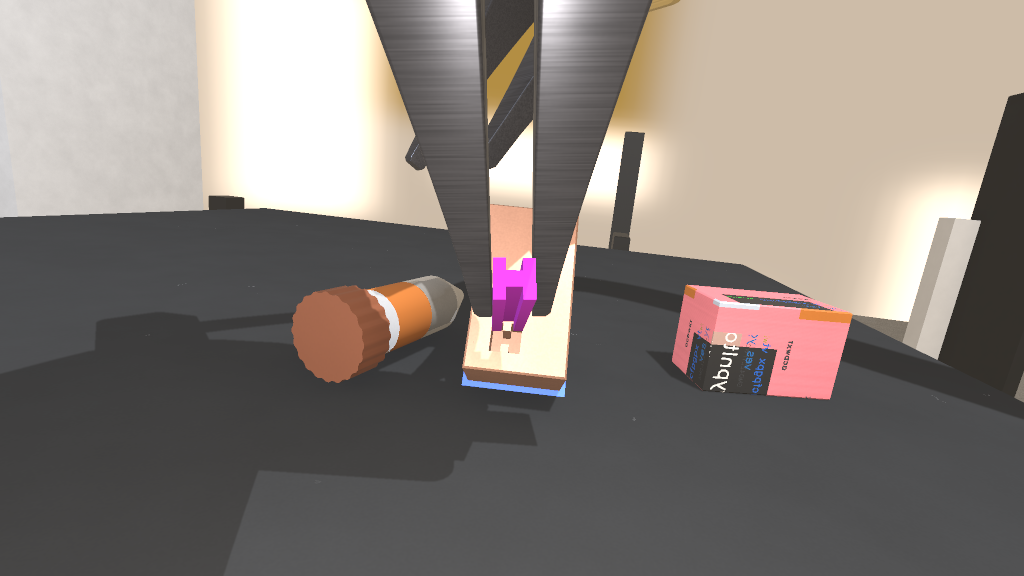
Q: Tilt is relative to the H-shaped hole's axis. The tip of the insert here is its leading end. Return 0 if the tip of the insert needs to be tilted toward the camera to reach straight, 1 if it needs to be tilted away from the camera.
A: 0
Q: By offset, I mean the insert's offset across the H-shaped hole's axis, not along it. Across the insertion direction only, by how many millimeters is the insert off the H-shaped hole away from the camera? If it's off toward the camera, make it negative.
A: +2.7 mm
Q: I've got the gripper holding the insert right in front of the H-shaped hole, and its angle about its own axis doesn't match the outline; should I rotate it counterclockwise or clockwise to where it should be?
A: Rotate it 7° clockwise.
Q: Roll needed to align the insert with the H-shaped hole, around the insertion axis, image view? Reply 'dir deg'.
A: cw 7
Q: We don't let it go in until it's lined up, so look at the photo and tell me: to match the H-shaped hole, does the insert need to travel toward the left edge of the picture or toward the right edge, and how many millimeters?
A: Toward the left edge, 0.6 mm
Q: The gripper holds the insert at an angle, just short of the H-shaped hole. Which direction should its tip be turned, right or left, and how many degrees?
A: Right, 2 degrees
